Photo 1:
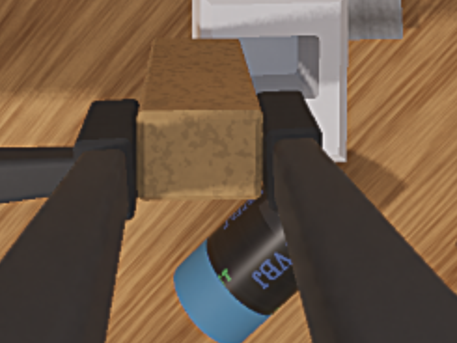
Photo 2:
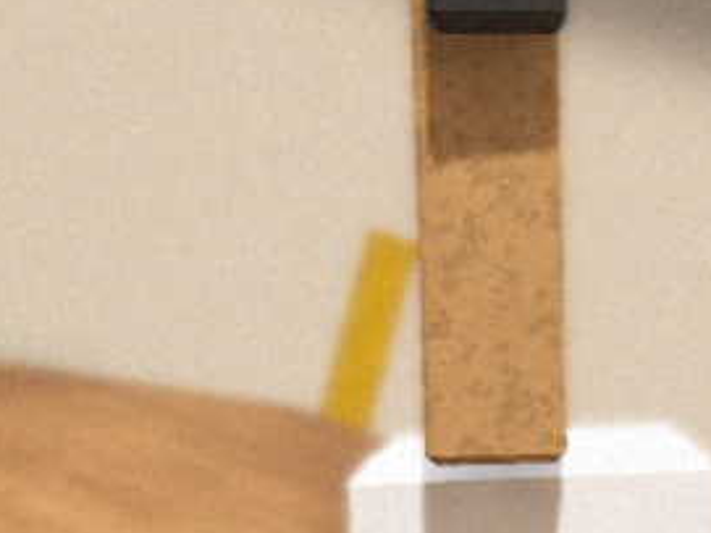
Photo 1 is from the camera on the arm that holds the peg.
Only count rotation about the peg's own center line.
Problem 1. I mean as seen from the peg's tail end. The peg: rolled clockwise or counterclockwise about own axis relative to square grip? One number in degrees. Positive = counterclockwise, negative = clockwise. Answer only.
-3
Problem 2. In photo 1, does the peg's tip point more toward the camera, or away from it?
away
